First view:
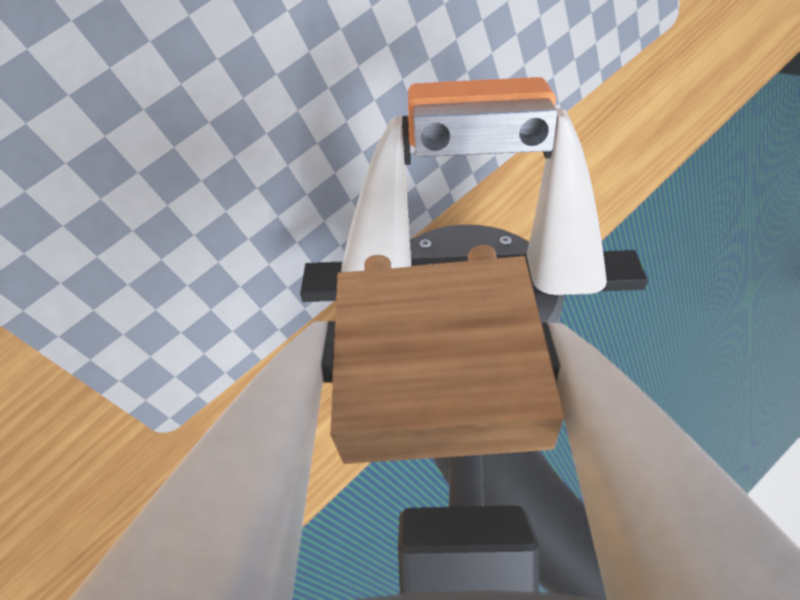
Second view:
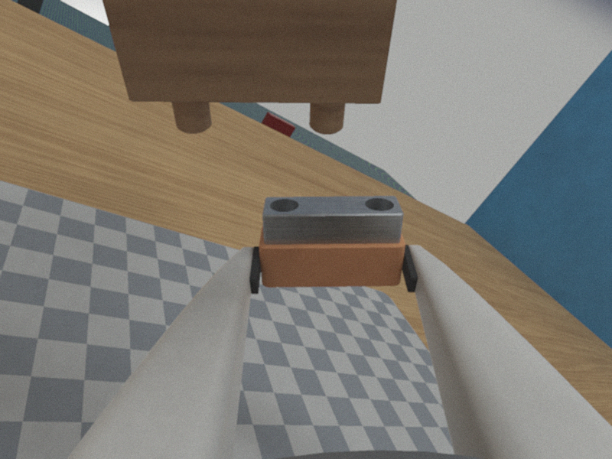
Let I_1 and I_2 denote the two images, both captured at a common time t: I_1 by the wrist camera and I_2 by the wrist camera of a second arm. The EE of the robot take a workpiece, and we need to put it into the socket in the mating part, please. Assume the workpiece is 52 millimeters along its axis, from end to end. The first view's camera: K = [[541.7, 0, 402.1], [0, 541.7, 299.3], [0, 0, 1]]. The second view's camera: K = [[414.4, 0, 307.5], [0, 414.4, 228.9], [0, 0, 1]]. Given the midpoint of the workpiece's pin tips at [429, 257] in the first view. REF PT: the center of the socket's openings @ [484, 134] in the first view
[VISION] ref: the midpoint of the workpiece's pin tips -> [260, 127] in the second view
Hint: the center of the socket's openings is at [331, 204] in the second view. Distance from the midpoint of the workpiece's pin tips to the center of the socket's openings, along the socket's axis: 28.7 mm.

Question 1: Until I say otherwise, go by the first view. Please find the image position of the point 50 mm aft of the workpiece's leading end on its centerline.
[446, 436]
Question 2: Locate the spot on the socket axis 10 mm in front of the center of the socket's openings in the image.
[488, 149]
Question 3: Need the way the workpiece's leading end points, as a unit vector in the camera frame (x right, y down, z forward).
[-0.04, -0.78, 0.62]
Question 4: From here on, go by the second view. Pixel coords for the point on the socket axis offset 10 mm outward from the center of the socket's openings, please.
[332, 172]
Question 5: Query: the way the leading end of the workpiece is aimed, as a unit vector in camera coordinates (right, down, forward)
[-0.03, 0.74, 0.67]
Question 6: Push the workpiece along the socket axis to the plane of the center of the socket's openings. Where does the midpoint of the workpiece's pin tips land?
[268, 244]
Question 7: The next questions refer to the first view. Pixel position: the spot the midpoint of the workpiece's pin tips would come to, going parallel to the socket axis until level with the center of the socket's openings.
[426, 203]
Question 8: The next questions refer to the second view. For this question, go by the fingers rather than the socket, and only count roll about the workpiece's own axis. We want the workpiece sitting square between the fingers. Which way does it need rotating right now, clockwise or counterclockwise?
It needs rotating clockwise, by 5°.
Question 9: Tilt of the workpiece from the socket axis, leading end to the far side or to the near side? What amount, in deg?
far side, 12 deg
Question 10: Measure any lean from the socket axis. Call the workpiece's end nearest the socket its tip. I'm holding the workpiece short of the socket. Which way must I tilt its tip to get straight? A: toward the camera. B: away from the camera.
A
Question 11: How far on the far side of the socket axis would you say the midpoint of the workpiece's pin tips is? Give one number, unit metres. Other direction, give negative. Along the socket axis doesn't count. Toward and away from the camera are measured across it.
-0.0207
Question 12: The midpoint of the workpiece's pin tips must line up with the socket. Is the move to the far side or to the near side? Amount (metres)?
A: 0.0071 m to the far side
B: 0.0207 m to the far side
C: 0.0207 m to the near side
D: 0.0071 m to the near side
B
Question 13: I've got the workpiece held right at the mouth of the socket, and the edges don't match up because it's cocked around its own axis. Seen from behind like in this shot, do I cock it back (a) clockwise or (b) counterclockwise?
a
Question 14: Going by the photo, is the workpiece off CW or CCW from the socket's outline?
It's off 2° CCW.
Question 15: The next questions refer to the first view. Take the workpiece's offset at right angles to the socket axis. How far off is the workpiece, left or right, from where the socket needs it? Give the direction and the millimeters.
19.5 mm left
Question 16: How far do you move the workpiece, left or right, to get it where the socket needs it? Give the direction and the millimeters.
19.5 mm right
